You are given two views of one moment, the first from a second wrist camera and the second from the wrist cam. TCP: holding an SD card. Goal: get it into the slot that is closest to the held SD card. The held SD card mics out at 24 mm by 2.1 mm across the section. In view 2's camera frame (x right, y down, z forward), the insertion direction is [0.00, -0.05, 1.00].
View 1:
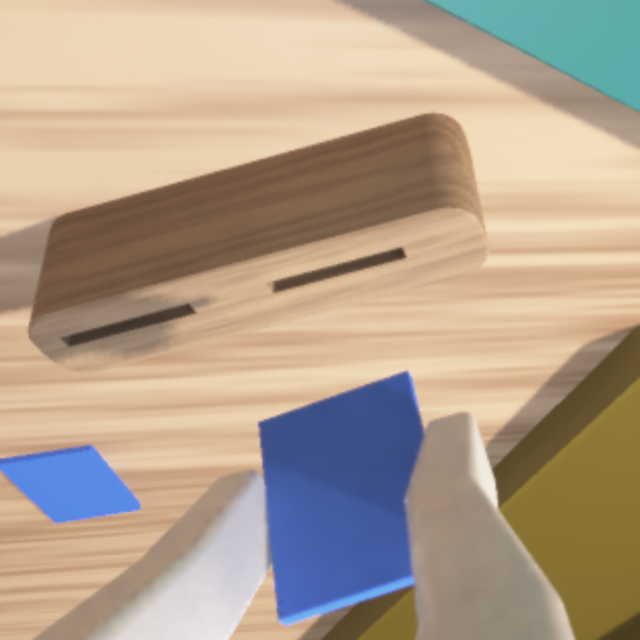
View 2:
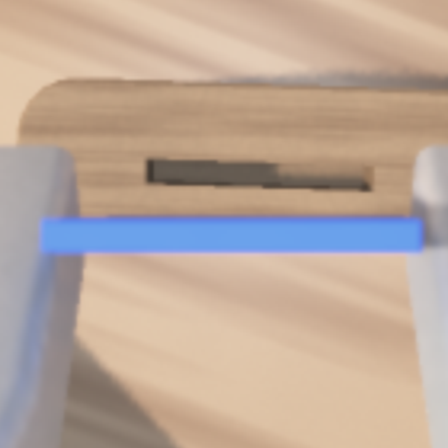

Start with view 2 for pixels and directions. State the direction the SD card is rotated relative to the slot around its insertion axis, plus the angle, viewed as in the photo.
counterclockwise, 2°

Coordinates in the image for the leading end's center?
[262, 228]

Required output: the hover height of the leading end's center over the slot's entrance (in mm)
30

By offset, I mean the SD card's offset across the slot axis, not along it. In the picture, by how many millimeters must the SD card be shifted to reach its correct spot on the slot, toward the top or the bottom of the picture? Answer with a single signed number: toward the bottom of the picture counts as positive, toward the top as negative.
-4 mm

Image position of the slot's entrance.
[259, 175]

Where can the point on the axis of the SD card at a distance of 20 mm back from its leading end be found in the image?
[244, 232]

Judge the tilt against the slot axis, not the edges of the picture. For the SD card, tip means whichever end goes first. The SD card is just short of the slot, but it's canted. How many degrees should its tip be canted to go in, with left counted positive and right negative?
+5°

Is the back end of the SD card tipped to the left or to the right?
left

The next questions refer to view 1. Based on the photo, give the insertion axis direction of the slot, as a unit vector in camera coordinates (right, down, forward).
[-0.14, -0.80, 0.58]

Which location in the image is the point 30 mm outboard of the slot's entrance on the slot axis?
[343, 410]

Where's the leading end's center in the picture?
[335, 398]

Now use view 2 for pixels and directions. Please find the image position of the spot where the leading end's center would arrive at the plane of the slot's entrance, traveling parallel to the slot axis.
[258, 210]

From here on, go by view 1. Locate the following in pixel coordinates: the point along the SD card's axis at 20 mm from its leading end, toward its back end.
[353, 515]

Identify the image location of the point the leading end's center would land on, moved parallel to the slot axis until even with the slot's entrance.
[328, 255]

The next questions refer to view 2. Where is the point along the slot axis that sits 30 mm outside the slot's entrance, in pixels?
[264, 184]

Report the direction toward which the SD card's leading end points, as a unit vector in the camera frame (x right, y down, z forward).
[0.08, 0.00, 1.00]

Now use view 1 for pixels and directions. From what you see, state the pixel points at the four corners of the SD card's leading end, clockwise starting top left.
[257, 420], [407, 369], [412, 376], [264, 427]

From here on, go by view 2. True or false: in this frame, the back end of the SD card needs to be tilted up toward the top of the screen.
False

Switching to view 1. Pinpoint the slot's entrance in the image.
[336, 270]

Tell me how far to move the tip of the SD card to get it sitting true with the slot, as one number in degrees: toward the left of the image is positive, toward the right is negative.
-5°
